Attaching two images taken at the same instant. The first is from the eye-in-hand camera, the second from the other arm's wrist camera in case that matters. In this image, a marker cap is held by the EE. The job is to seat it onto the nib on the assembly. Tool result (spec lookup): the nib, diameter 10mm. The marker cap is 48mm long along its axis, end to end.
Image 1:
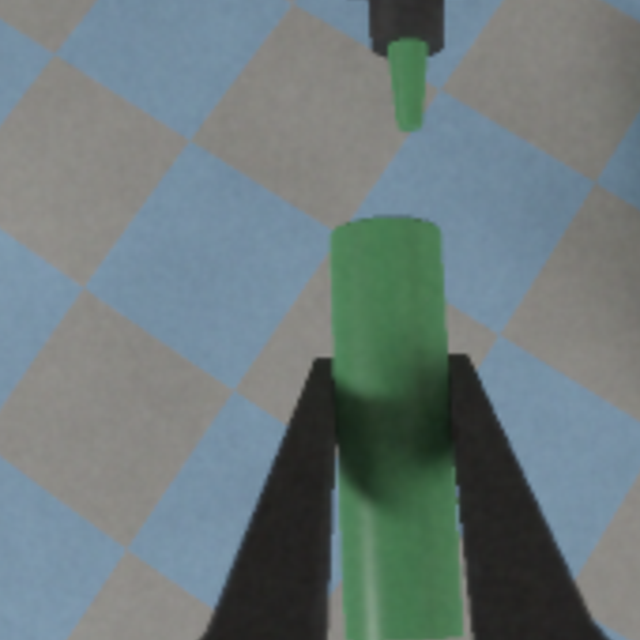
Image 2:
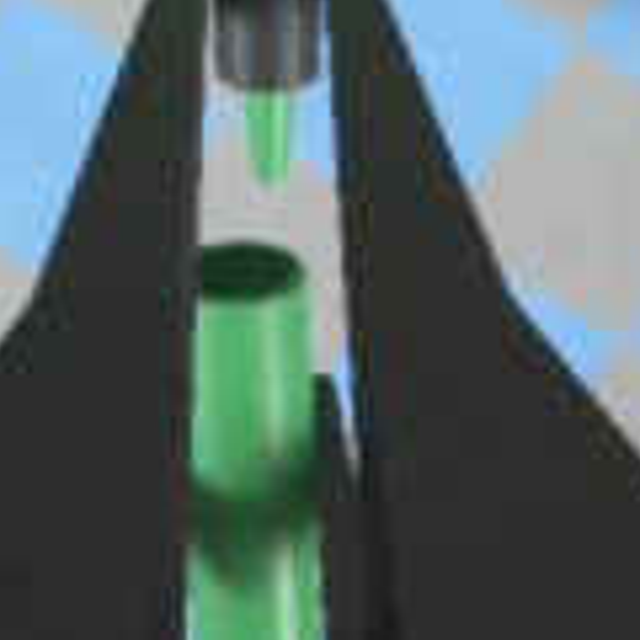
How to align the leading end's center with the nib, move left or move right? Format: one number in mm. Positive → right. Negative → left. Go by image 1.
3.2

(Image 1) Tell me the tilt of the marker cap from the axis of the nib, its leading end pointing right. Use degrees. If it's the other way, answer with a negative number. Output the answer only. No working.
-1

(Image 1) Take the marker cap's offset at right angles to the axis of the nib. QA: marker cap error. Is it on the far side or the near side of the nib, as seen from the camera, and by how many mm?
Far side, 3.4 mm

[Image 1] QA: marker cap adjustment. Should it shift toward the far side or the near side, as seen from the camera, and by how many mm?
Near side, 3.4 mm

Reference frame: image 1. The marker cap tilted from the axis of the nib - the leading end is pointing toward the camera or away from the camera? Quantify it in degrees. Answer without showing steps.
away, 5 degrees
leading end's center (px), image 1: (385,232)
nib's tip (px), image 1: (409,127)
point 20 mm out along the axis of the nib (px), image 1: (414,294)
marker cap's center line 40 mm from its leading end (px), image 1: (401,573)
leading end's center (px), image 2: (235,270)
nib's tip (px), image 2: (269,175)
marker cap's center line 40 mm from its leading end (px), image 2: (254,605)
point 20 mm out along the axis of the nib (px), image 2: (273,361)
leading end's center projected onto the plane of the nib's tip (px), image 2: (232,158)
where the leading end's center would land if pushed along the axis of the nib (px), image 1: (383,136)
